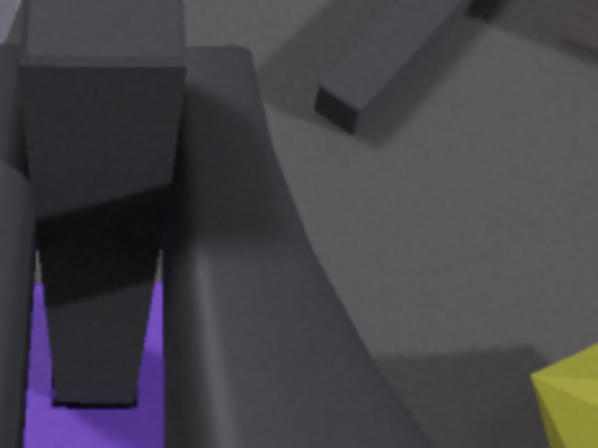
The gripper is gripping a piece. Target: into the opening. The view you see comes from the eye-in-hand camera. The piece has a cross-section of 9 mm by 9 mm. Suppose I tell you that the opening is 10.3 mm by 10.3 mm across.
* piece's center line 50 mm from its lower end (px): [99, 215]
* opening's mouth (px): [94, 371]

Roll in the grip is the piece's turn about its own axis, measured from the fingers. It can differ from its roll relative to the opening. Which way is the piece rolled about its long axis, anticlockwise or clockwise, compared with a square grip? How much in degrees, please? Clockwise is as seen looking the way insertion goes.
0°
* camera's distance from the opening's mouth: 12.9 cm
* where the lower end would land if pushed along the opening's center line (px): [96, 371]

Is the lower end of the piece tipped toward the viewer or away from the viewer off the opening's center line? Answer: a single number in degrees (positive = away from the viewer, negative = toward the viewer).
1

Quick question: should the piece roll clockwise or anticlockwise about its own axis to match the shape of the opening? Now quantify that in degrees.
0°

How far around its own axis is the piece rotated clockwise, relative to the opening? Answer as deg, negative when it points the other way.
0
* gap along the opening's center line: 0.4 mm

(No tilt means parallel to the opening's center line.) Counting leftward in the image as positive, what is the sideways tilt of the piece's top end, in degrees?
-4°

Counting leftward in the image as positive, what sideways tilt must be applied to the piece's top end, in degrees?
4°
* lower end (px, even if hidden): [96, 370]
